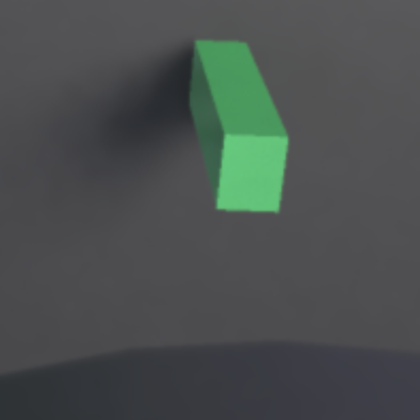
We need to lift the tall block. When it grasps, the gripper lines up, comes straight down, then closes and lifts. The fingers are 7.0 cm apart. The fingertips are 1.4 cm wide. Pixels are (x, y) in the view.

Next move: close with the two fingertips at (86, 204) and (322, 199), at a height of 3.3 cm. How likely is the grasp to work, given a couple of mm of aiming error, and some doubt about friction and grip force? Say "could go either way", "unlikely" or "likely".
unlikely
